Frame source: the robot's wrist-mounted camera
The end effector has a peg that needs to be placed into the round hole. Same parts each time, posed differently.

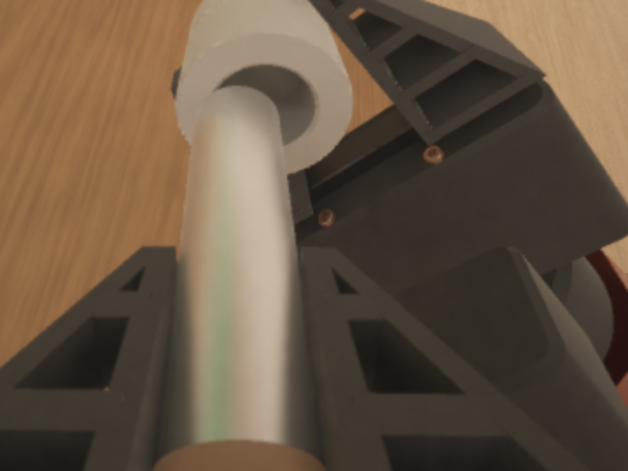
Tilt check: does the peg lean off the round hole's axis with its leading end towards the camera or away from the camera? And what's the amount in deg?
0.9° towards

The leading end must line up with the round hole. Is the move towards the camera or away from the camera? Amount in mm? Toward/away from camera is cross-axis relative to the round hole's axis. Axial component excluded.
1.9 mm towards

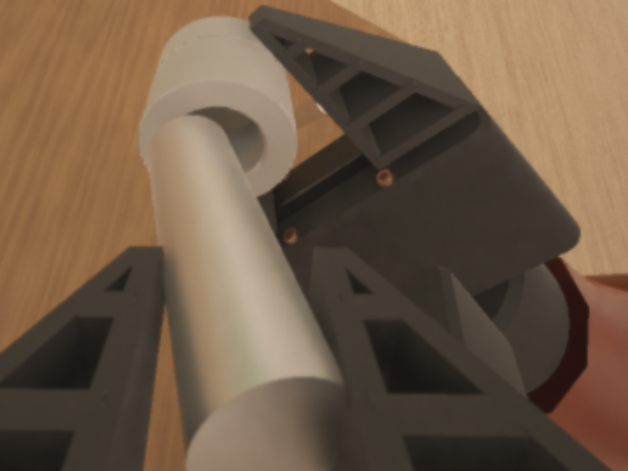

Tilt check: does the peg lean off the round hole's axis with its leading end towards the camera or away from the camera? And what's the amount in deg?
12.5° away

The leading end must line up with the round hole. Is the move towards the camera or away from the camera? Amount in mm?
3.0 mm away

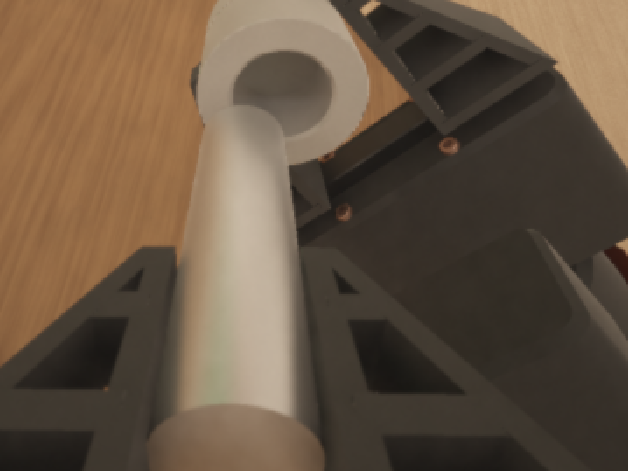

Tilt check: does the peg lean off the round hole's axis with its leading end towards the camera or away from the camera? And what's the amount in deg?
4.6° away

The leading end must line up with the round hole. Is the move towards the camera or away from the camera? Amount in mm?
7.4 mm towards

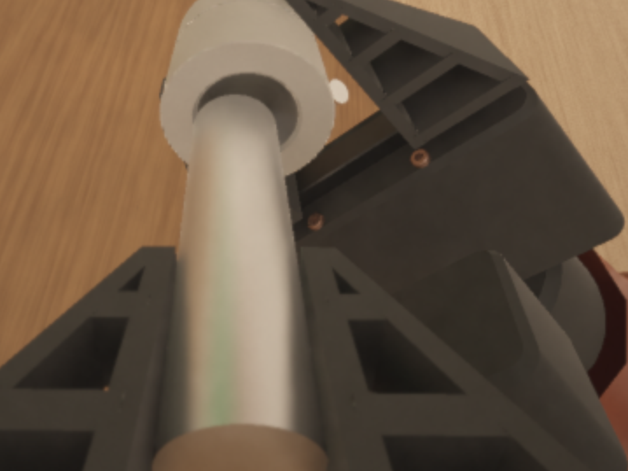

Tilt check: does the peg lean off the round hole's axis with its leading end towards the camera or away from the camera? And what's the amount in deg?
2.9° away

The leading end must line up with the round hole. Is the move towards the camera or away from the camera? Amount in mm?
2.4 mm towards

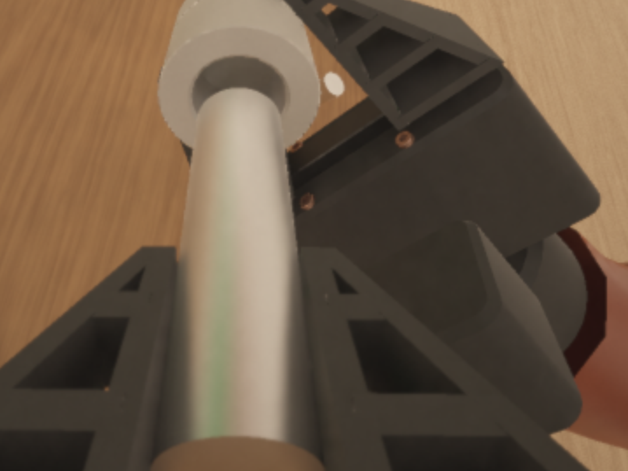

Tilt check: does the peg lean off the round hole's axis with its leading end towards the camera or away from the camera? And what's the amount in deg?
0.0°

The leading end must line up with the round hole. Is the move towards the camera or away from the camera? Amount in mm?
0.0 mm

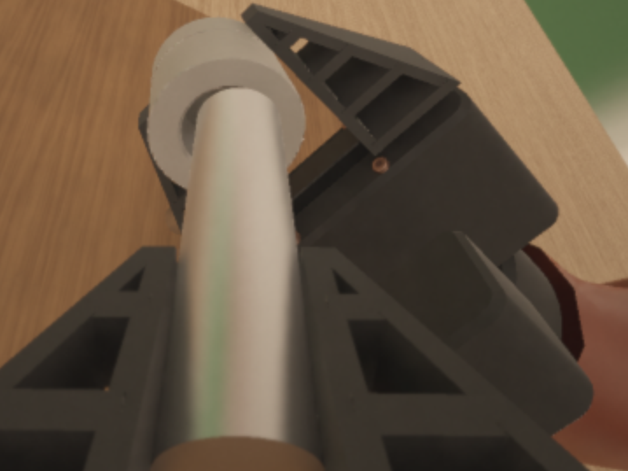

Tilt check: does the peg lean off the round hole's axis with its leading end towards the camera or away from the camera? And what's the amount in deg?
6.5° towards

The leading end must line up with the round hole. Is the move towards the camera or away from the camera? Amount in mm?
5.9 mm away

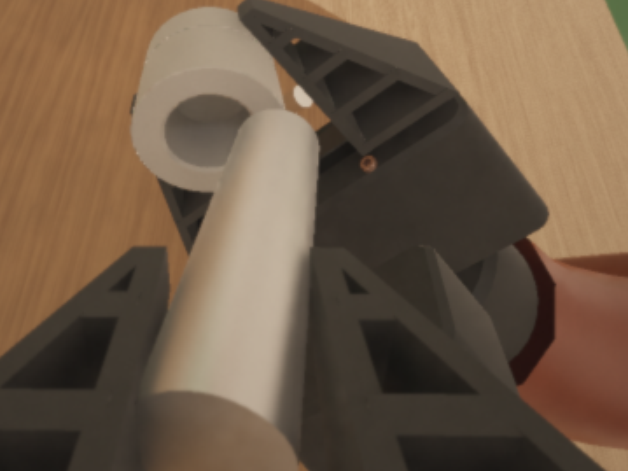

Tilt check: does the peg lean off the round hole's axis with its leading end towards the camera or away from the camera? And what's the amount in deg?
10.0° away

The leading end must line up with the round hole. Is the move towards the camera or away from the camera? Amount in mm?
2.6 mm away

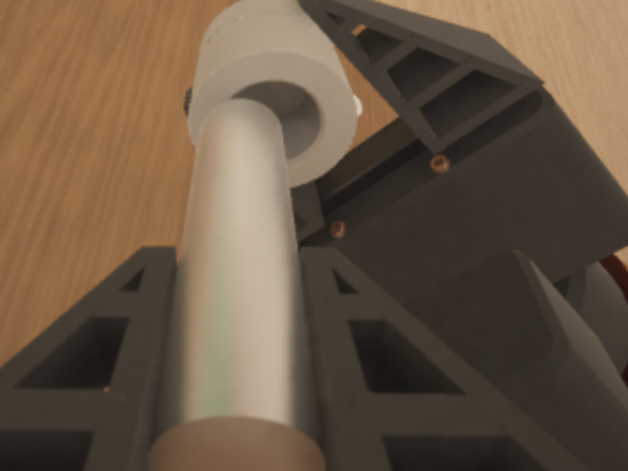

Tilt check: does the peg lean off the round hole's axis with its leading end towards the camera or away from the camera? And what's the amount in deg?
2.4° away
